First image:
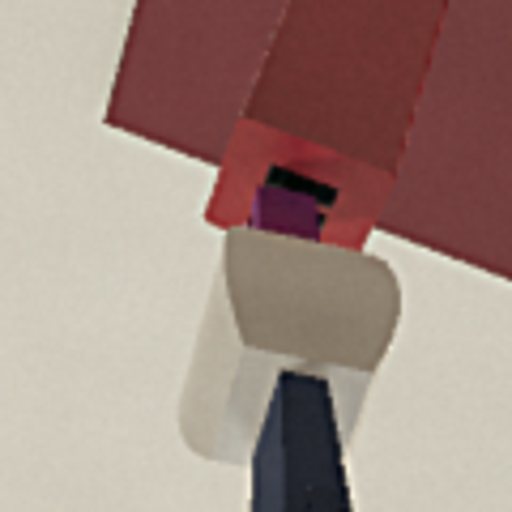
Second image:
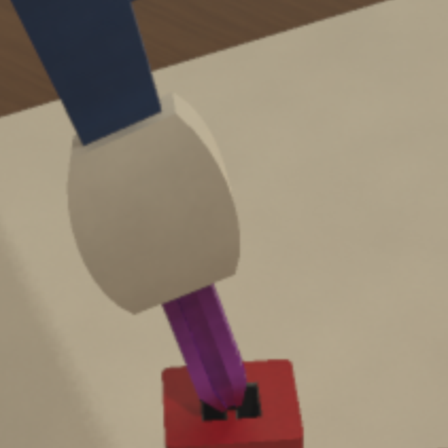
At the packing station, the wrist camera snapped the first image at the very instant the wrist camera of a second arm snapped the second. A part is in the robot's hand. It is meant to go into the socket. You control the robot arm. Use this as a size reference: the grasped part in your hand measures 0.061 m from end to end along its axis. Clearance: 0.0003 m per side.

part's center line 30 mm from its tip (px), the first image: (292, 461)
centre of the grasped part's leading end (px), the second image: (231, 404)
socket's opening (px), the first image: (295, 199)
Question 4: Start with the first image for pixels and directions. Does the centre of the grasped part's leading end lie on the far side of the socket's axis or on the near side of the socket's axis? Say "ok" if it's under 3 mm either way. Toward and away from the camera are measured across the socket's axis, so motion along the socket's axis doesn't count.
ok
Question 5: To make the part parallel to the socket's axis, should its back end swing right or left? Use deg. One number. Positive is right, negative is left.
-12
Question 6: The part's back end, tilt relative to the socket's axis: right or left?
right
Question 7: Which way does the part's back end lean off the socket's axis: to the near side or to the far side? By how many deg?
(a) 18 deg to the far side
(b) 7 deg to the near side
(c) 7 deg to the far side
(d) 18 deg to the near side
d
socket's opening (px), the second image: (230, 401)
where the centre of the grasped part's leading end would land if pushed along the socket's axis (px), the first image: (280, 193)
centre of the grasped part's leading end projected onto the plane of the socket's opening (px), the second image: (231, 409)
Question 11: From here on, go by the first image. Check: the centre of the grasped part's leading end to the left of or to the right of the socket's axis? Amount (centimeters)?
left, 0.13 cm
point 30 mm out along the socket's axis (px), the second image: (223, 69)
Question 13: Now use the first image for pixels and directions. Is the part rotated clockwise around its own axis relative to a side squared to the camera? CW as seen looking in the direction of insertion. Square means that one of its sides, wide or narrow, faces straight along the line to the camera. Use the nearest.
yes
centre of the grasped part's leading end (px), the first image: (277, 199)
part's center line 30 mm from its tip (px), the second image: (102, 74)
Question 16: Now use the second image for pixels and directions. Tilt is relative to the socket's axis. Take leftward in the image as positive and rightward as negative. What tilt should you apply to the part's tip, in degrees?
18°
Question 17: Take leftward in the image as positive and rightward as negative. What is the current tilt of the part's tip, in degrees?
-18°
